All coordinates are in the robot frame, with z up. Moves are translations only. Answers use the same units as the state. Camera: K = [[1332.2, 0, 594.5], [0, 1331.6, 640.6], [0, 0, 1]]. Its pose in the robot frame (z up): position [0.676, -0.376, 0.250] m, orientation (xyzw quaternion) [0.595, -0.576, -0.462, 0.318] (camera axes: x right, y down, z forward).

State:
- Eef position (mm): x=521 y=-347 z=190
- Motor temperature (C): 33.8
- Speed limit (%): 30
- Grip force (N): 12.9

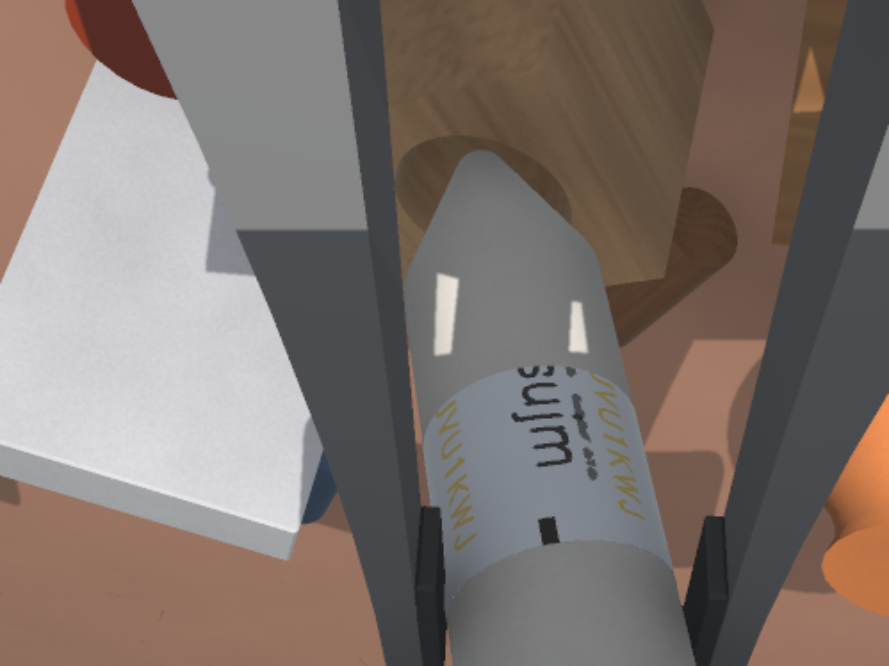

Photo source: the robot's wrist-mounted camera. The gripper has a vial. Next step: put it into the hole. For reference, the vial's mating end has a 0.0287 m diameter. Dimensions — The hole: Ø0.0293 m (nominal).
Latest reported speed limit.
30%
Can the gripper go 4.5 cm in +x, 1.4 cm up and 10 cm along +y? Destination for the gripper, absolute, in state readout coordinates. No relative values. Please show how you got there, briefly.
Now at x=521 y=-347 z=190
Move by x=45 y=100 z=14
x: 521 + 45 = 566
y: -347 + 100 = -247
z: 190 + 14 = 204
Answer: x=566 y=-247 z=204
